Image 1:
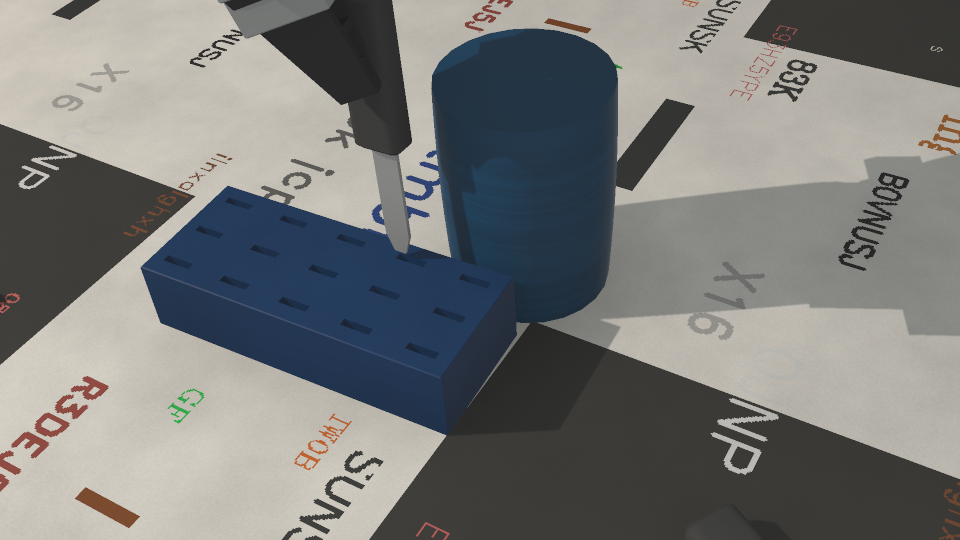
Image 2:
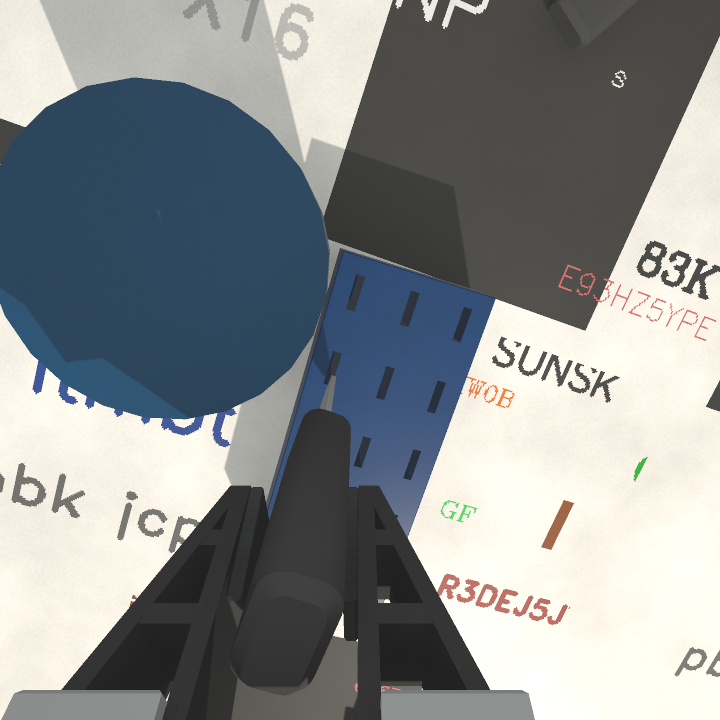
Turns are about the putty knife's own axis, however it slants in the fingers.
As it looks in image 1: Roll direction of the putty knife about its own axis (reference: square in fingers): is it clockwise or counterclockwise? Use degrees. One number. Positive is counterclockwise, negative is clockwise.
-20.5

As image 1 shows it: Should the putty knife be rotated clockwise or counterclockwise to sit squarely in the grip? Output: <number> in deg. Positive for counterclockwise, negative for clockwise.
20.5

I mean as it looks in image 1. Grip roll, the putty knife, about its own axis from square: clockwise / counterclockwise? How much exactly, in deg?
20.5° clockwise

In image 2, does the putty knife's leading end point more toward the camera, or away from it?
Away

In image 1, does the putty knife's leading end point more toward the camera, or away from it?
Away
